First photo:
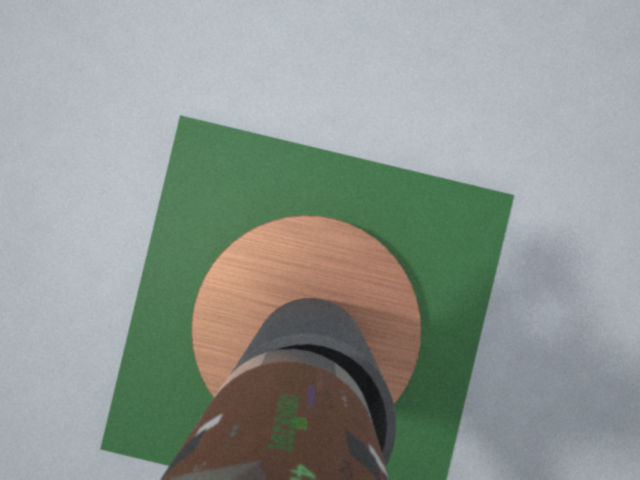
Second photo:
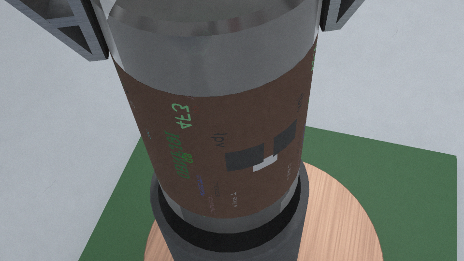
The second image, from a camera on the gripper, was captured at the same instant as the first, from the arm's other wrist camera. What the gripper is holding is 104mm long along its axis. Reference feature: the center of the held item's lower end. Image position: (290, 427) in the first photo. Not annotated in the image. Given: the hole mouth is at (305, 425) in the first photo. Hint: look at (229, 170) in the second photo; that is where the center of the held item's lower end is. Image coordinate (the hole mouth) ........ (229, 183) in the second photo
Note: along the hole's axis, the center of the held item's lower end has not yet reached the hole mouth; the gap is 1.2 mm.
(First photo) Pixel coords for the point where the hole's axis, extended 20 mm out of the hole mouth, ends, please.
(303, 457)

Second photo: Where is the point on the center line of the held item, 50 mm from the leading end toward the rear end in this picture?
(220, 94)

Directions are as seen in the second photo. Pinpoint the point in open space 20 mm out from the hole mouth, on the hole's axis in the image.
(226, 158)

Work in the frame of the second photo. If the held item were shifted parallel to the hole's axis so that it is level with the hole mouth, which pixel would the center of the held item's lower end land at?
(229, 172)

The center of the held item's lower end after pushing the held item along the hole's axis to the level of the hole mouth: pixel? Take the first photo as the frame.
(290, 426)

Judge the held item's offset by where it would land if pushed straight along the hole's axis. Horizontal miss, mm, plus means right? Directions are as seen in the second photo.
0.7 mm

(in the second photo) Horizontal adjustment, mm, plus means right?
-0.7 mm

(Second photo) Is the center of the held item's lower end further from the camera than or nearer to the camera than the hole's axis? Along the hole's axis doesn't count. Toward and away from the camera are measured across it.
further

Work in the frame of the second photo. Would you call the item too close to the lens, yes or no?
No

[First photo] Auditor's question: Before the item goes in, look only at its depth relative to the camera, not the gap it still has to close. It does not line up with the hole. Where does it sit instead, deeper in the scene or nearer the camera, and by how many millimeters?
Deeper in the scene, 0.7 mm
